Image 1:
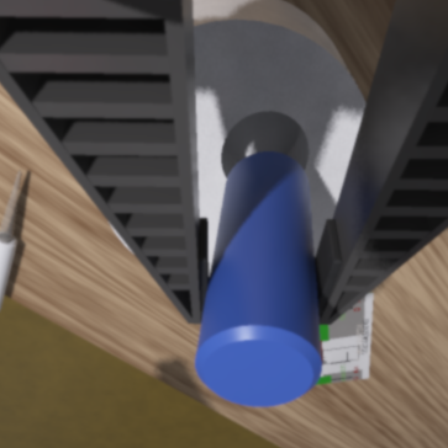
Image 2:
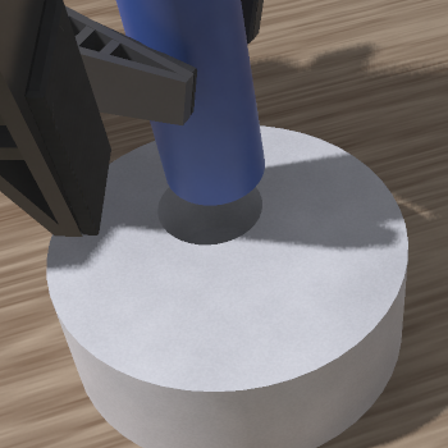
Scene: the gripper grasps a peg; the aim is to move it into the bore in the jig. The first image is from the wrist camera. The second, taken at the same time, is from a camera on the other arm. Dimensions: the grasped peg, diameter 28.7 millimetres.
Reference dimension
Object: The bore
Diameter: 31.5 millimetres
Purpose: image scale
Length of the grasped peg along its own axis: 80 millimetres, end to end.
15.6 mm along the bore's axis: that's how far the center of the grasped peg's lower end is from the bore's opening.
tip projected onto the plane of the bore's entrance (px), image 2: (221, 210)
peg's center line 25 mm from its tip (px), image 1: (264, 232)
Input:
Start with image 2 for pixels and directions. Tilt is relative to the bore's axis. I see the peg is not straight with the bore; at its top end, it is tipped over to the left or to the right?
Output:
It is tipped to the left.
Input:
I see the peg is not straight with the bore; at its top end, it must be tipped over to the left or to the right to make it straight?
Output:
It must be tipped to the right.
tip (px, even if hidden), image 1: (266, 190)
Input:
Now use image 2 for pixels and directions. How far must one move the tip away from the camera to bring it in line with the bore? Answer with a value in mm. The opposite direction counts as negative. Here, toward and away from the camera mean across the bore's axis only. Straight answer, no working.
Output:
2.1
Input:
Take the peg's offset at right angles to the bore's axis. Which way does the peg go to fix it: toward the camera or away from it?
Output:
Away from the camera, 2.1 mm.
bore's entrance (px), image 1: (264, 157)
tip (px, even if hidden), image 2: (216, 171)
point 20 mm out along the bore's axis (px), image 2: (202, 156)
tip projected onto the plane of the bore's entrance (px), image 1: (263, 168)
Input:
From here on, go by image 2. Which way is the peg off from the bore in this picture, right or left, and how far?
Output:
Right, 3.2 mm
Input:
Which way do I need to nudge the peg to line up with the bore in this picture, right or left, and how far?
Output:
Left, 3.2 mm
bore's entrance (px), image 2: (210, 206)
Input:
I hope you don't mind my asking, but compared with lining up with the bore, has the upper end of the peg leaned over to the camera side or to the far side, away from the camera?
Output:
Camera side
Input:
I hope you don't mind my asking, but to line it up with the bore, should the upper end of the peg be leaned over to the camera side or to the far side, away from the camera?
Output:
Far side
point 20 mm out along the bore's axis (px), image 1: (268, 186)
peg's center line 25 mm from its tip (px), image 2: (202, 108)
